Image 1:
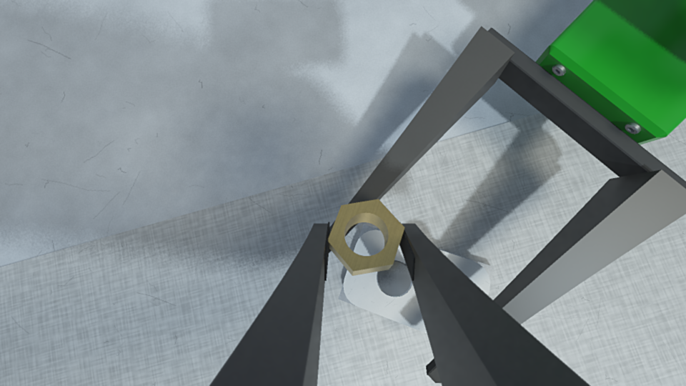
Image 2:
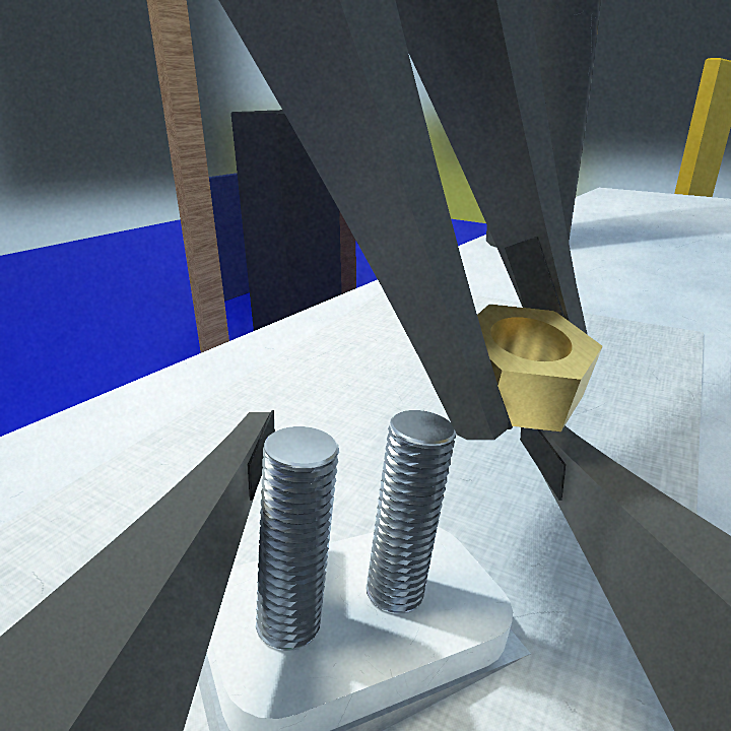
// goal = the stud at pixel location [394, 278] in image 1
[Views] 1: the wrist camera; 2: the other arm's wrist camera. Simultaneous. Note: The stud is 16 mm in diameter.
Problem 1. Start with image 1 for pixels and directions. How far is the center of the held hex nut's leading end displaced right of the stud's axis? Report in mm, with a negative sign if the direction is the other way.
-11.2
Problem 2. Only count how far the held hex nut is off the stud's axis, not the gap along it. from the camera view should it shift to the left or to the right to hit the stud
to the right
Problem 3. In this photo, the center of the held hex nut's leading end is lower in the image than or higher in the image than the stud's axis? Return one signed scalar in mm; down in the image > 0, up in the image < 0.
-14.9
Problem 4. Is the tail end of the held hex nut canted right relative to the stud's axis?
yes
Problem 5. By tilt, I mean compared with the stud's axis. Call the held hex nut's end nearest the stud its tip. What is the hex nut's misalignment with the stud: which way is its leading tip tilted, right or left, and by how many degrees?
Left, 10 degrees
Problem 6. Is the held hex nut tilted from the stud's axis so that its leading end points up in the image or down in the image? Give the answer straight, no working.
down
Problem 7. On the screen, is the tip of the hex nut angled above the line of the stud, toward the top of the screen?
No
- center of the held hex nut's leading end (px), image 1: (364, 241)
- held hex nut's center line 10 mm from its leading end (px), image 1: (365, 236)
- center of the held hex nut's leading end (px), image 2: (515, 389)
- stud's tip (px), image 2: (423, 424)
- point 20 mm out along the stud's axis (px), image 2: (436, 344)
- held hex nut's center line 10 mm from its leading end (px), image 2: (526, 352)
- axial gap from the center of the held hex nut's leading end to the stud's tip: 12.3 mm
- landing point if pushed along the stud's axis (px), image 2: (504, 437)
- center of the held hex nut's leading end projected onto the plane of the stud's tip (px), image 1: (367, 244)
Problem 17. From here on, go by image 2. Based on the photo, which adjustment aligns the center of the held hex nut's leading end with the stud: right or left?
left
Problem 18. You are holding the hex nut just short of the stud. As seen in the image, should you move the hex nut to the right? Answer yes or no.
No
